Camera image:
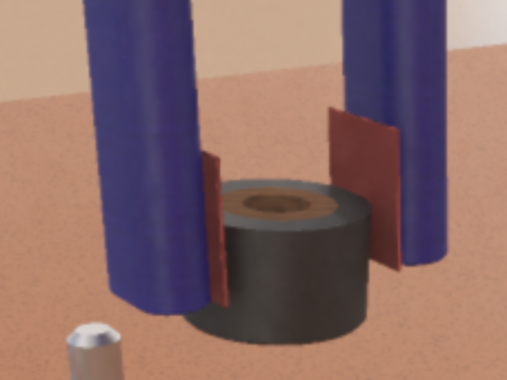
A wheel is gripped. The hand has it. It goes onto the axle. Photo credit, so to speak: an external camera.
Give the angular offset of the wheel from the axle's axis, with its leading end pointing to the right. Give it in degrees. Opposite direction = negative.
-3.6
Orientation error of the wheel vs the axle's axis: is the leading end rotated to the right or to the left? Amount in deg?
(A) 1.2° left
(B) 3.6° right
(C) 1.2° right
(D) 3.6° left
D
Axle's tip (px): (92, 329)
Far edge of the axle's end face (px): (93, 323)
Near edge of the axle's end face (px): (92, 334)
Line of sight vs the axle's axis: 71.4°
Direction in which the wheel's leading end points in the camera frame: [-0.05, 0.90, 0.42]
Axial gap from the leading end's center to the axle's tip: 2 mm
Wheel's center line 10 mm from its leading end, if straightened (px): (271, 258)
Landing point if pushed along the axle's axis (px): (274, 323)
